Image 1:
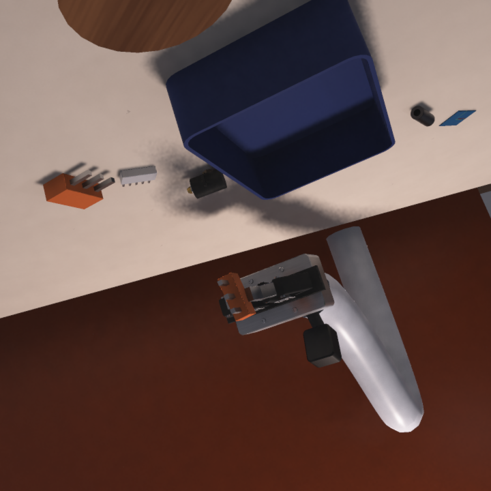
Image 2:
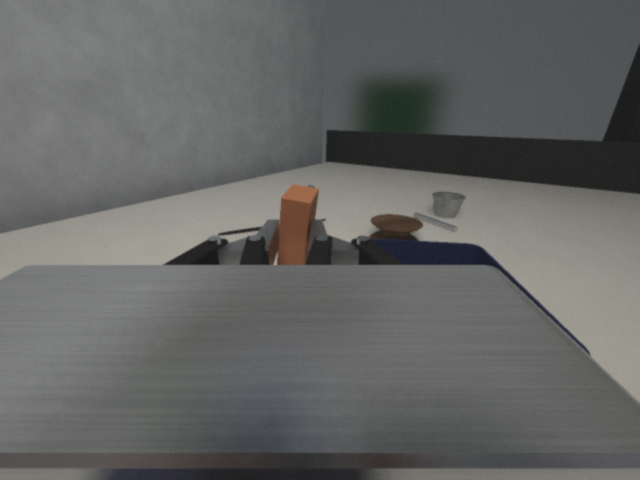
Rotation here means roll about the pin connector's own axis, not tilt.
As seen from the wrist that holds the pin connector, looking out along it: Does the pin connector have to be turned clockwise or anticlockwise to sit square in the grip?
Anticlockwise
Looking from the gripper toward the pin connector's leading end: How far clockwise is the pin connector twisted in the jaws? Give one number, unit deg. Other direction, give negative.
7
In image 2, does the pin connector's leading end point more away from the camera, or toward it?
Away
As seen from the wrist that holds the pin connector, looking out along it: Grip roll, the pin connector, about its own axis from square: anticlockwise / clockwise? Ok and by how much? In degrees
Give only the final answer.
7° clockwise
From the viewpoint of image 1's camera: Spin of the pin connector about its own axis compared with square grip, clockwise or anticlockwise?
Anticlockwise
